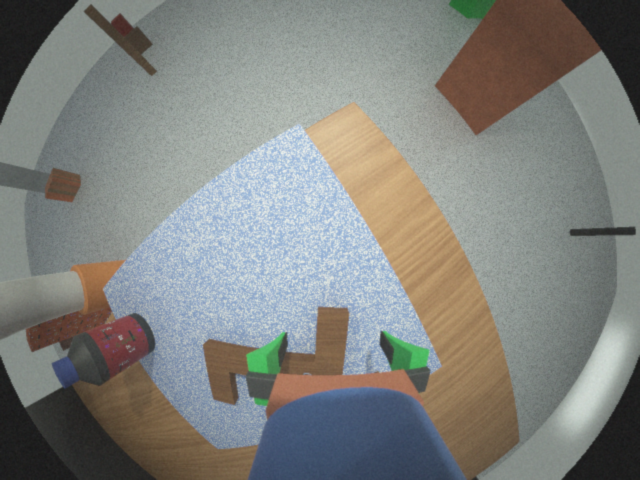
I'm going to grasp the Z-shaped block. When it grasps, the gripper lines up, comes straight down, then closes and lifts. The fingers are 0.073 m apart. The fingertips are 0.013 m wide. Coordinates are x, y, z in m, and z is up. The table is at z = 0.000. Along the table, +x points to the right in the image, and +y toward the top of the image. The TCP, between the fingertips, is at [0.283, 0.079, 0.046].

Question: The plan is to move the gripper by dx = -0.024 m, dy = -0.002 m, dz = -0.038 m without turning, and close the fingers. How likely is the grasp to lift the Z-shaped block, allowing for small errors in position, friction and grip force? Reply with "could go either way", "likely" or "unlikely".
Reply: could go either way
